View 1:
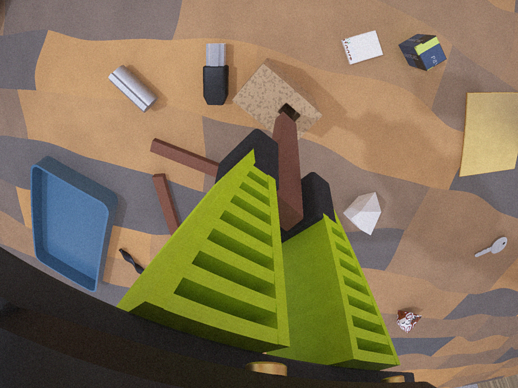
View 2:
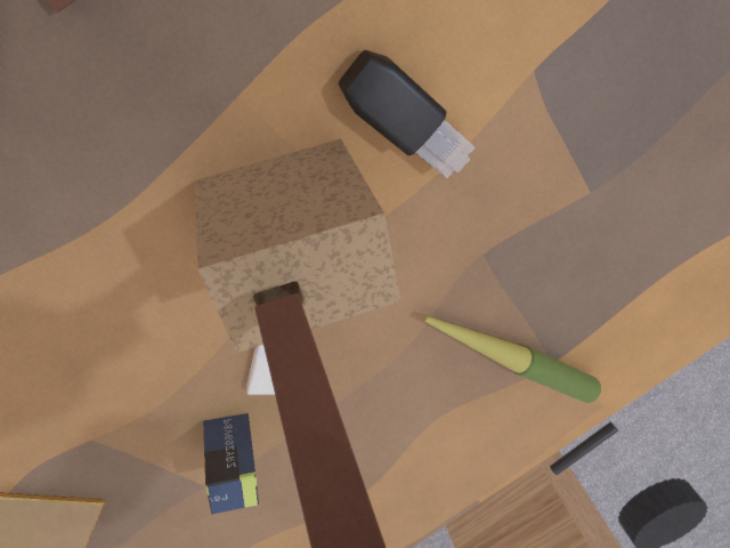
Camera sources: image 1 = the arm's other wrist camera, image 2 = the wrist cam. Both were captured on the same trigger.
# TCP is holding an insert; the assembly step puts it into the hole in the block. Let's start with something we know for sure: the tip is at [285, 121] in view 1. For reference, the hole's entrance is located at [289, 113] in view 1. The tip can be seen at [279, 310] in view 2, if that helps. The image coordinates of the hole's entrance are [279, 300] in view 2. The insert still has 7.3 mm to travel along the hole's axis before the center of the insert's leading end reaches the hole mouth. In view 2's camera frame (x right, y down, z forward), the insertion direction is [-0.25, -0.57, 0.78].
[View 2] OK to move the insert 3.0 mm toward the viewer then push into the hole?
No. That move goes the wrong way. Tilt the insert's back end 2 degrees to the left, pivoting on its tip. Shift the insert 3.0 mm away from the viewer. Then slide it straight in.
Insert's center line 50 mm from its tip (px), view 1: [284, 157]
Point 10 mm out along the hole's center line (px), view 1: [289, 119]
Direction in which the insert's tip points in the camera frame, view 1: [0.10, -0.49, 0.87]
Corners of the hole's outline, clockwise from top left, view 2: [252, 295], [297, 281], [305, 304], [261, 318]
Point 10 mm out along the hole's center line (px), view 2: [285, 327]
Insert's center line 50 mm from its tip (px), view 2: [339, 516]
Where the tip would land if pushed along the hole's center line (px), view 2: [275, 290]
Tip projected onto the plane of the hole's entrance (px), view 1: [285, 117]

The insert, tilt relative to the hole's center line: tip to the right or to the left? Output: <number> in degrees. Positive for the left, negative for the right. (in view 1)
-1
